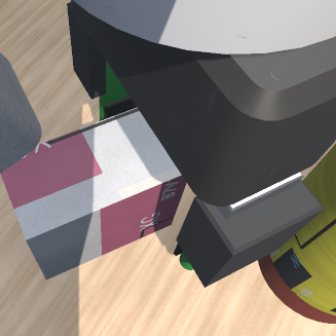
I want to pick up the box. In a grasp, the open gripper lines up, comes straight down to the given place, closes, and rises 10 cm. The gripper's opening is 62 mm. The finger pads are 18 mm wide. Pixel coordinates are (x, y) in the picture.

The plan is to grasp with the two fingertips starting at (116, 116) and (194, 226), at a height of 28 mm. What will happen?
It's held firmly, and lifts cleanly.
